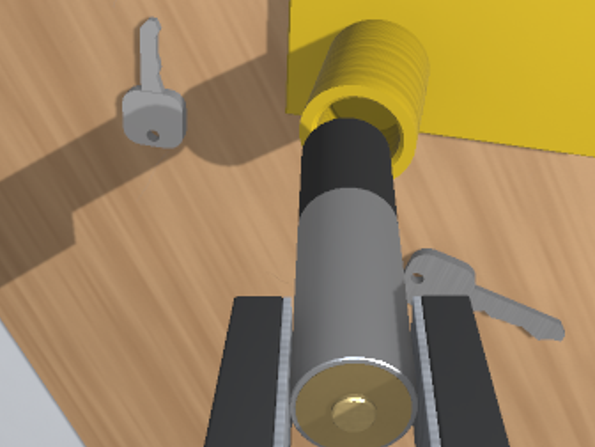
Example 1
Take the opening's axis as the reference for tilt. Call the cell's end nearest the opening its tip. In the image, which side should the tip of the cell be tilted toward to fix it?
Right
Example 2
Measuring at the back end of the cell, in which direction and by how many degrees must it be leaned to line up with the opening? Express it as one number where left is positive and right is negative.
+10°
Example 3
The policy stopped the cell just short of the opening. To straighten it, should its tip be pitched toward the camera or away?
Its tip should be pitched toward the camera.
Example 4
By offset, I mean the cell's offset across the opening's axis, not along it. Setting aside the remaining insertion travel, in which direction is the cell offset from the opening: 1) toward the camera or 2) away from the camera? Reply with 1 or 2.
1
